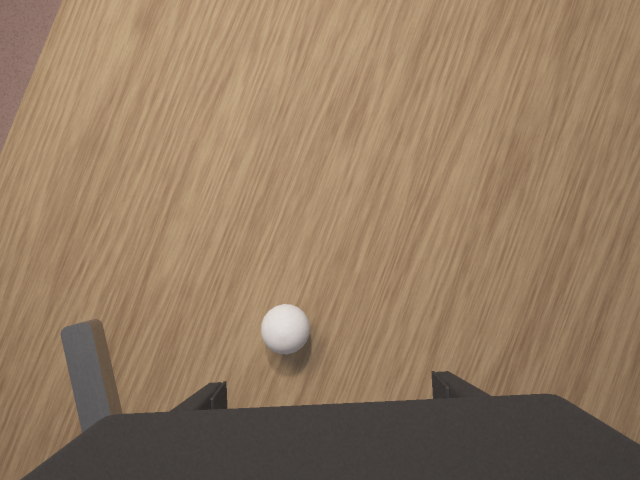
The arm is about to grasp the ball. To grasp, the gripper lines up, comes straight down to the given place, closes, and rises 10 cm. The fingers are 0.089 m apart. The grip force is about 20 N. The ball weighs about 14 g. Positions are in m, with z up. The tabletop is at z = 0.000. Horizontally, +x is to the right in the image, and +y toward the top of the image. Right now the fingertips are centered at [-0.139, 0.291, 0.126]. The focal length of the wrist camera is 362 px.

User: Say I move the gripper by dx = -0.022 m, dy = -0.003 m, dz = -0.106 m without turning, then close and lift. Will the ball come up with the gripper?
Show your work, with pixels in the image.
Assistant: Open fingertips: [234, 340] and [356, 334]
Their height above the table: 0.021 m
Way in: clear.
The fingers overlap it by 0.015 m from their tips.
Width at the pads: 0.034 m
Once gripped, the pads press on it about 10° from head-on.
Weight: about 14 g
Center of mass: [285, 328], 0.006 m horizontally from the middle of where it's gripped
The pads can hold that.
Answer: Yes

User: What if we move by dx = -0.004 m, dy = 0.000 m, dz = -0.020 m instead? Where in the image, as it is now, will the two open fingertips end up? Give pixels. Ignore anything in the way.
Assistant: [229, 378] and [410, 369]

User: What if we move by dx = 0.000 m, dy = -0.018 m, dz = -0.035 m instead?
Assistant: [244, 403] and [412, 395]

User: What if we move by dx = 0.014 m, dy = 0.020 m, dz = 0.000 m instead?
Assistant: [260, 347] and [464, 337]
